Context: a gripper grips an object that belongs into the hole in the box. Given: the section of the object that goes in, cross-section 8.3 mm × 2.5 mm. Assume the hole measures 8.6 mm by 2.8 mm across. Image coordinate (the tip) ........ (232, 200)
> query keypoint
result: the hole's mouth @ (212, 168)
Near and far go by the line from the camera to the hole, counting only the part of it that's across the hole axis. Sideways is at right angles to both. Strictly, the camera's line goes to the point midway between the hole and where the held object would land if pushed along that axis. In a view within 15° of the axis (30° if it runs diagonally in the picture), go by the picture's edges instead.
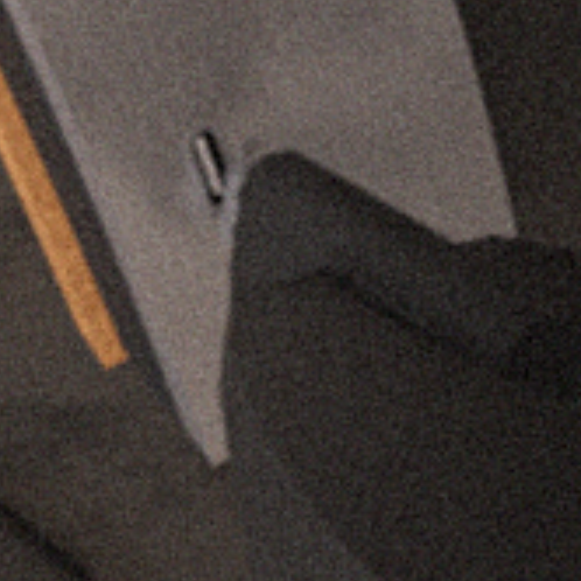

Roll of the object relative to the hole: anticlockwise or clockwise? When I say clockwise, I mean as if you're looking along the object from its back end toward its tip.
Clockwise
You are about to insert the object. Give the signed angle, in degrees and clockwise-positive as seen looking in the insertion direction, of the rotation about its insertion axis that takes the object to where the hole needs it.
-28°
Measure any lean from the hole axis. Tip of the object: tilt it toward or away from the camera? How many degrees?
Away, 2°
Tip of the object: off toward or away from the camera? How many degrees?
Toward, 2°
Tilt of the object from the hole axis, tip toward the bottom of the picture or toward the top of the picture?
Down
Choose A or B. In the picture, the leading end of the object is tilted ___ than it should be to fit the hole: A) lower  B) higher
A
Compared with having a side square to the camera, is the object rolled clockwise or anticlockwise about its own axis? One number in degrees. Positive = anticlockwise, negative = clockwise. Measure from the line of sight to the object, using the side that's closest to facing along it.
35
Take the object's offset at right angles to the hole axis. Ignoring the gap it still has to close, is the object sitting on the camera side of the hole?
No
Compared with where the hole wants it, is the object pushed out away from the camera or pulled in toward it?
Pushed out
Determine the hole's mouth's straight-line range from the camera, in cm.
12.4 cm
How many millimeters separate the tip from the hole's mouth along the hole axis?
1.6 mm
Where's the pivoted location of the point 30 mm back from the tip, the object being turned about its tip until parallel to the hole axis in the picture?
(390, 331)
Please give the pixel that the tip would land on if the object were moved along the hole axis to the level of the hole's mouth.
(225, 194)
